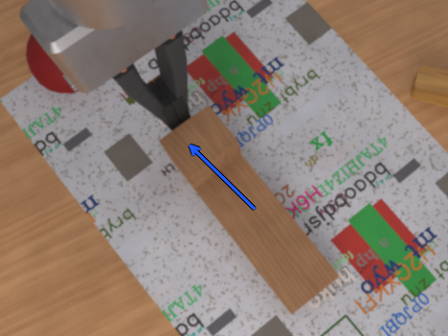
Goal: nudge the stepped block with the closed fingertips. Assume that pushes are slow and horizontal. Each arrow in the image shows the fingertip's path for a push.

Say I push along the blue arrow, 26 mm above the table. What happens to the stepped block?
It slides along with almost no turn.
